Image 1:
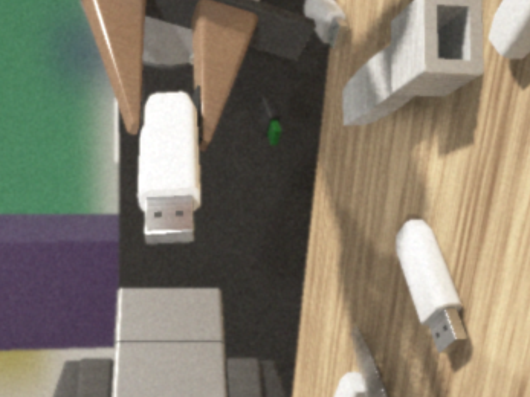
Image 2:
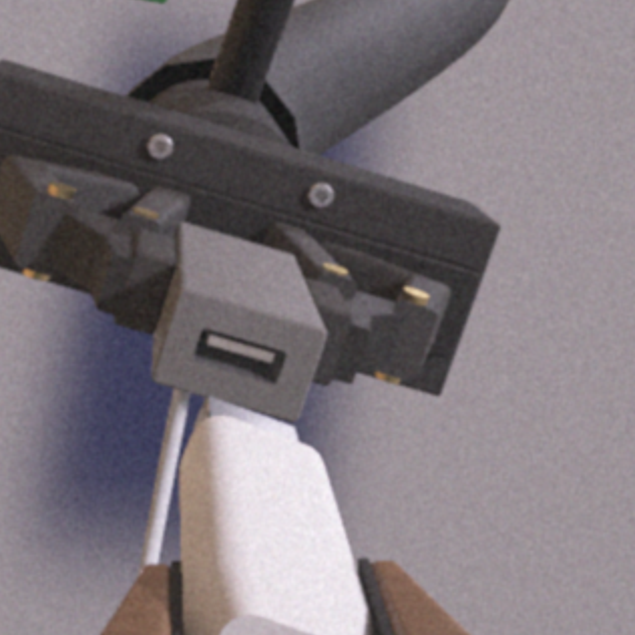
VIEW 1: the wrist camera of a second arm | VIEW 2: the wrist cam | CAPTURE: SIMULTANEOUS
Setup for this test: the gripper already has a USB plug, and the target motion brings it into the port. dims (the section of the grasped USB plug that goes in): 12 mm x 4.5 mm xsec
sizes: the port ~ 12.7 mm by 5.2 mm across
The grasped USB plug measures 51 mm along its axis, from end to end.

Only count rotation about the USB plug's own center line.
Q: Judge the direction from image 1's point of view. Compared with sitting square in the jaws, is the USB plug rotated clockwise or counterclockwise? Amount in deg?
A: Counterclockwise, 22 degrees
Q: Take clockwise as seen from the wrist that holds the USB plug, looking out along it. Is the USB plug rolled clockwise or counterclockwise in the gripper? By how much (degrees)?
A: Clockwise, 22 degrees
